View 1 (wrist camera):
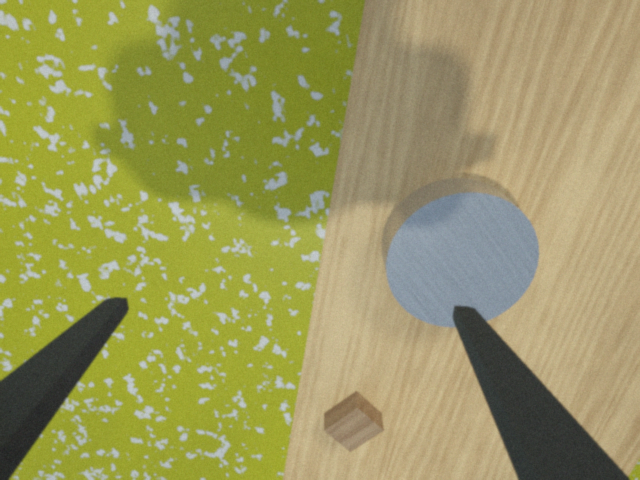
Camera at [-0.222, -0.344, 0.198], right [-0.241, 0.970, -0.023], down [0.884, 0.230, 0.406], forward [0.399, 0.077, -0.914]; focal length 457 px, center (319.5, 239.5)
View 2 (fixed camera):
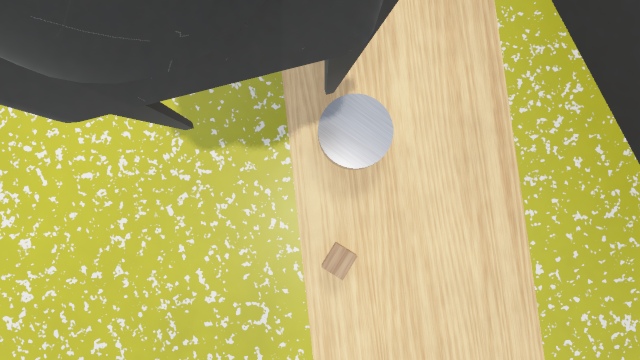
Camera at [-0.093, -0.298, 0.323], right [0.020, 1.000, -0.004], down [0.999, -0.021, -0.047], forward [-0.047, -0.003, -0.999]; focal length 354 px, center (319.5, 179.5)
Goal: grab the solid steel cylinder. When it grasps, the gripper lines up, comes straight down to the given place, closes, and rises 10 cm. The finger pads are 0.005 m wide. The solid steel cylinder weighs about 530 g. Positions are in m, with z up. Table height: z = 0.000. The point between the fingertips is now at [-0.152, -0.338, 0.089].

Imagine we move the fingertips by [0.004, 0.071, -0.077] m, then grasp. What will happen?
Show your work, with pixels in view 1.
Open fingertips: [354, 254] and [558, 259]
Their height above the table: 0.012 m
Way in: clear.
The fingers overlap it by 0.009 m from their tips.
Width at the pads: 0.064 m
Once gripped, the pads press on it head-on.
Weight: about 530 g
Center of mass: [455, 254], 0.001 m horizontally from the middle of where it's gripped
The pads can hold that.
Answer: It's held firmly, and lifts cleanly.

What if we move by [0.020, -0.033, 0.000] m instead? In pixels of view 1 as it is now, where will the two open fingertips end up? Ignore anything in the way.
[11, 335] and [321, 343]

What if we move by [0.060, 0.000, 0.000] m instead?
[114, 451] and [388, 460]

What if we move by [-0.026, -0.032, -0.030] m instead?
[70, 160] and [362, 166]

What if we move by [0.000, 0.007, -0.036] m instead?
[188, 253] and [446, 259]

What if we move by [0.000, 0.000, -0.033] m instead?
[167, 252] and [429, 258]

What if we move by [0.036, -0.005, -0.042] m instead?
[153, 318] and [383, 324]
